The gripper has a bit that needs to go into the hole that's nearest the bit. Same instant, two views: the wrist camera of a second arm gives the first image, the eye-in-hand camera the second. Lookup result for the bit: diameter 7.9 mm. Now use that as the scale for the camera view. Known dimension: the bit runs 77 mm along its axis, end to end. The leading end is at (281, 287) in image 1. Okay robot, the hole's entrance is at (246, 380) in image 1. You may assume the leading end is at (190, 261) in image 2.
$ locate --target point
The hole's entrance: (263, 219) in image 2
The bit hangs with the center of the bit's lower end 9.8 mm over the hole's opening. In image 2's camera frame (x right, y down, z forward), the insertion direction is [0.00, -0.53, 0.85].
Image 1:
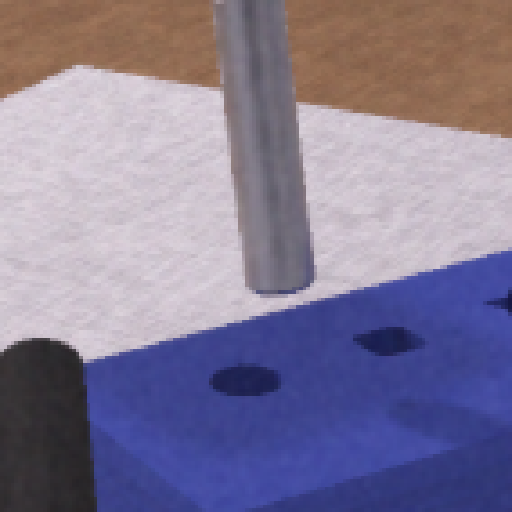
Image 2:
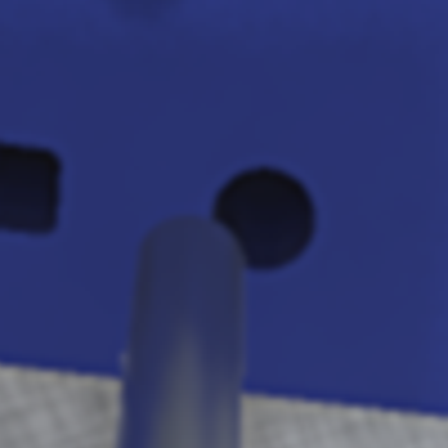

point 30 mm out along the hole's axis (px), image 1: (236, 127)
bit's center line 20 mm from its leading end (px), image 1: (260, 114)
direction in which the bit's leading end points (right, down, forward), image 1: [0.15, 0.96, 0.23]
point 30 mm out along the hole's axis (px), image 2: (263, 367)
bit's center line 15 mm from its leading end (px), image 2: (183, 362)
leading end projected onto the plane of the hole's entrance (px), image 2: (194, 219)
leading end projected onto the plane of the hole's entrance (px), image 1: (283, 367)
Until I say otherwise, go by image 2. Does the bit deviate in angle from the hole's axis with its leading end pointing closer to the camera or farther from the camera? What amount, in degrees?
7° closer
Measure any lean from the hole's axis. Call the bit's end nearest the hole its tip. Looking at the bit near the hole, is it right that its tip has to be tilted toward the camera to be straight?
No
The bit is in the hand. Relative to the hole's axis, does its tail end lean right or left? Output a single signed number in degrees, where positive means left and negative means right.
-1
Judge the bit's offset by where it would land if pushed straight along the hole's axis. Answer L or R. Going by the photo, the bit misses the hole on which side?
L
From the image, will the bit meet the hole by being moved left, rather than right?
No
